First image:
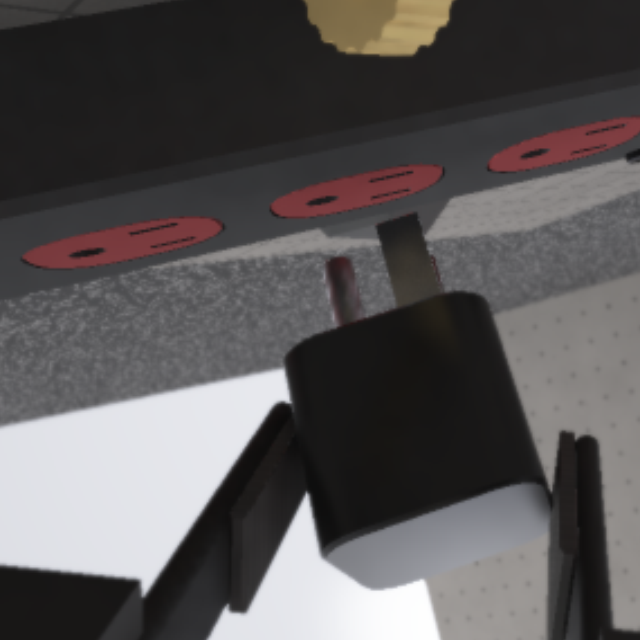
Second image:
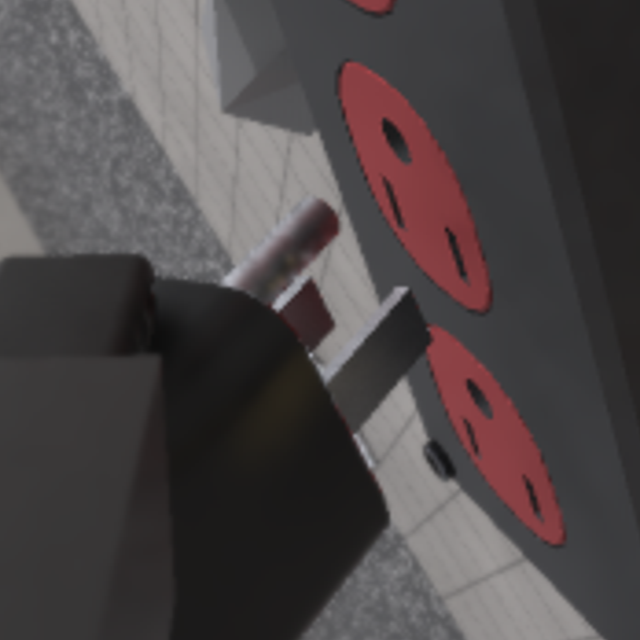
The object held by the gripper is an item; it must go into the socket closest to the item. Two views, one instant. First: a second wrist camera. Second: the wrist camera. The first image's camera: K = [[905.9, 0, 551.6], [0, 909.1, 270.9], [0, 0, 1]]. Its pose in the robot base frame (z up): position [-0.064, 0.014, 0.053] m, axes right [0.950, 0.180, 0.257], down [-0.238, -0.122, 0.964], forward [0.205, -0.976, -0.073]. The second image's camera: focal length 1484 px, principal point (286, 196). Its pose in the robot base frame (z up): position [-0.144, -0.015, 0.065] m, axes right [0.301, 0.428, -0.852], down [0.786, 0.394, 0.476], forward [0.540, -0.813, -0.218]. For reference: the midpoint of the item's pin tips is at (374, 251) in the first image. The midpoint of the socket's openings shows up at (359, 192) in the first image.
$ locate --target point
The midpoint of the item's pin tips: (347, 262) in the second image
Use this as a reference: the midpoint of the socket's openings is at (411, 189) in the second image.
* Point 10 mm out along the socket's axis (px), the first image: (374, 253)
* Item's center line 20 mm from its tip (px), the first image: (404, 366)
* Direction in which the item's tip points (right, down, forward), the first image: [-0.31, -0.82, 0.48]
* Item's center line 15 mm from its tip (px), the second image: (251, 367)
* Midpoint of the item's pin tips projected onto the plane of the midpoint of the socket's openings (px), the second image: (439, 209)
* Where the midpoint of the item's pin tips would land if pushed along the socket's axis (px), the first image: (357, 185)
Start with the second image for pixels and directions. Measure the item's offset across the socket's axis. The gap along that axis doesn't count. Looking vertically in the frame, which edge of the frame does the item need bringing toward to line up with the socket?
The top edge
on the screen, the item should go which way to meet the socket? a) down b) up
b
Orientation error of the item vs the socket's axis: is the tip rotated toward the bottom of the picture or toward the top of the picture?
Up
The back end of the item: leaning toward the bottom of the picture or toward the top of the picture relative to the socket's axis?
Down
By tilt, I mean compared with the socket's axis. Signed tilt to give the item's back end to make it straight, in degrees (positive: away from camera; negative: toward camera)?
+20.5°
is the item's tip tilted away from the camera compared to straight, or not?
yes
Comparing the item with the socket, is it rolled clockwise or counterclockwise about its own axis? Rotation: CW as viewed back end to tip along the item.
Counterclockwise
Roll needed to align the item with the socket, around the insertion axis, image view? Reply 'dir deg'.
cw 8.1
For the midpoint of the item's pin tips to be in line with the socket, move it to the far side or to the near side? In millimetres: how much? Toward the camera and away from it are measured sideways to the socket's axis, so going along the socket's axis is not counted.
4.4 mm to the far side
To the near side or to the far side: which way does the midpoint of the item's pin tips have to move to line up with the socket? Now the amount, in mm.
4.4 mm to the far side
